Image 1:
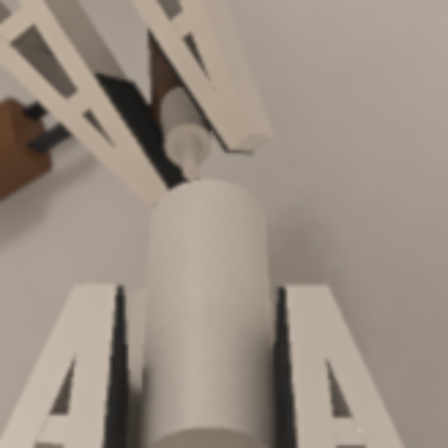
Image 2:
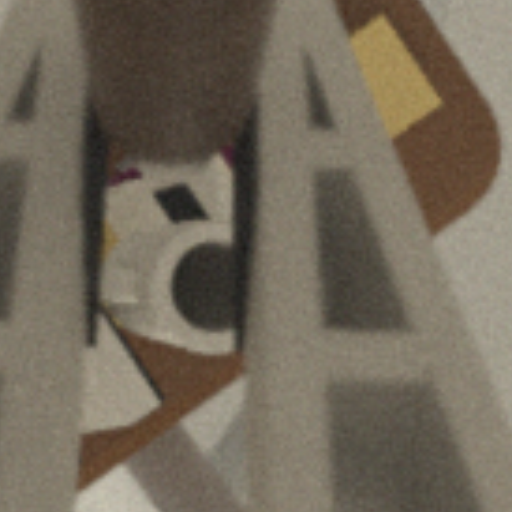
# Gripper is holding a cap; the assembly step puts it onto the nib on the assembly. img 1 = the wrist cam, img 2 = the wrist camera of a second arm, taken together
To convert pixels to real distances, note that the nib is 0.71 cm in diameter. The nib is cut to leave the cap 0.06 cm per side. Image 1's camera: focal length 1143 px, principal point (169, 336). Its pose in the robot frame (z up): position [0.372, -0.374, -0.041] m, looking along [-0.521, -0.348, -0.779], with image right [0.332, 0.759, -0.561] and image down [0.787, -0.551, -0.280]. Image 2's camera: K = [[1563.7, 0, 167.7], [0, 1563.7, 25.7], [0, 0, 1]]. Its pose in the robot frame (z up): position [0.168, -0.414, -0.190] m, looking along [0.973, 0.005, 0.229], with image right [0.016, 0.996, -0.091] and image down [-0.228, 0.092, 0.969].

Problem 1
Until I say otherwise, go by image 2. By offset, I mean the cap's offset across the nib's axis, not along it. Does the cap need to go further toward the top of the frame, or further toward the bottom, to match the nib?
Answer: Further toward the top
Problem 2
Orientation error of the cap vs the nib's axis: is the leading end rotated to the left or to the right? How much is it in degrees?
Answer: 9 degrees right
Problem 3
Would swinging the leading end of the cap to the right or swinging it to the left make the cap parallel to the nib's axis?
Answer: Left
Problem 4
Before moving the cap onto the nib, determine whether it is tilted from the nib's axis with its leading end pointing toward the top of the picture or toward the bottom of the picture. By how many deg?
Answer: 8 degrees down
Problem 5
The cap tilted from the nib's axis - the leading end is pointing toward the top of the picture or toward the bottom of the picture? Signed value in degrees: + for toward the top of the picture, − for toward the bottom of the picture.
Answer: -8
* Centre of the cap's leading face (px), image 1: (207, 223)
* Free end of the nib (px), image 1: (191, 172)
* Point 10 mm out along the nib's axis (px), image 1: (195, 205)
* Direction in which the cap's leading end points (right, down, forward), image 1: [0.02, -0.69, 0.72]
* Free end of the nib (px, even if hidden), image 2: (170, 163)
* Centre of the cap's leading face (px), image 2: (215, 286)
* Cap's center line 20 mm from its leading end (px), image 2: (176, 283)
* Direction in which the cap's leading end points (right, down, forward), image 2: [0.17, -0.15, -0.97]
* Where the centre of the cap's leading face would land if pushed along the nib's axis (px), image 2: (228, 236)
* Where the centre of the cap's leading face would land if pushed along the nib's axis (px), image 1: (194, 123)
